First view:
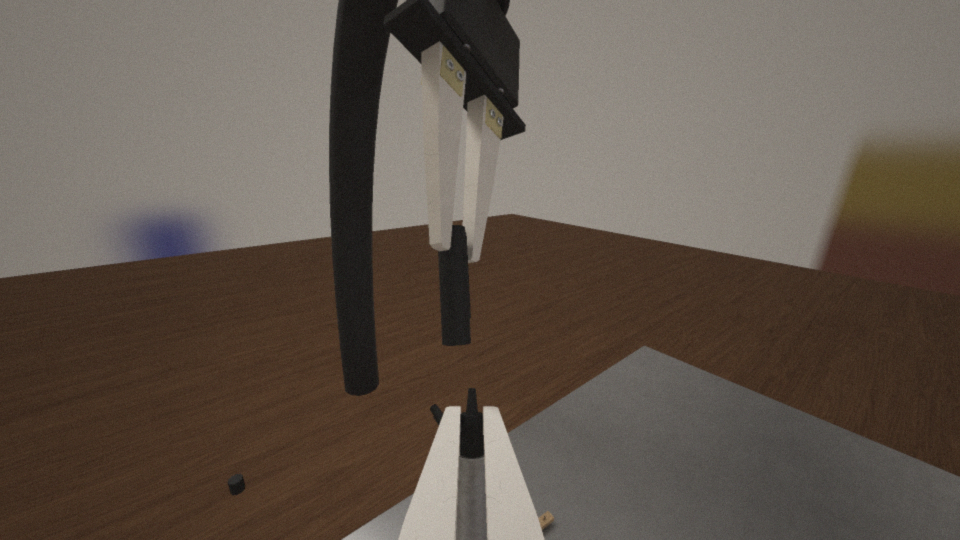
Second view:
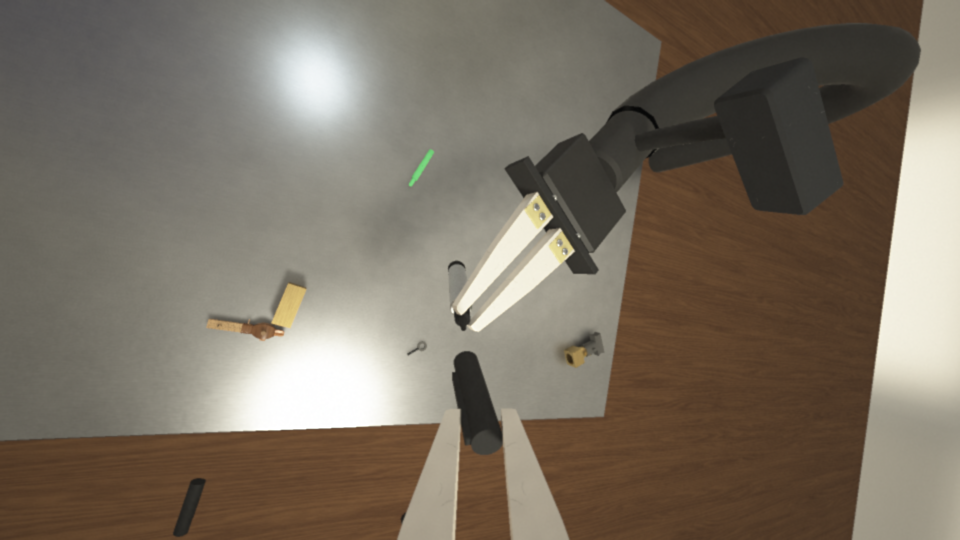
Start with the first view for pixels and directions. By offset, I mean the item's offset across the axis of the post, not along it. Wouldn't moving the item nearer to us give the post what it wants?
Yes
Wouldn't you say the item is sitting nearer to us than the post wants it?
No
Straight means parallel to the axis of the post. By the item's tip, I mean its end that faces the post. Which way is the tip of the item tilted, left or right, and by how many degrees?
Right, 3 degrees
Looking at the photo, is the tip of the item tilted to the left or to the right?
To the right.
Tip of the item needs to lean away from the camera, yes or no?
No
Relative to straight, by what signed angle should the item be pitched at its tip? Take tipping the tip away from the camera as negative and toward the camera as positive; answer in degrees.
+4°
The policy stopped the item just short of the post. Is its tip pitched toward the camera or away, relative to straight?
Its tip is pitched away from the camera.
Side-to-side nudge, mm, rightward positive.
7.3 mm
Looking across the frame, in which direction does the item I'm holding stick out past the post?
To the left.
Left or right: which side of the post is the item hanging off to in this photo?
left
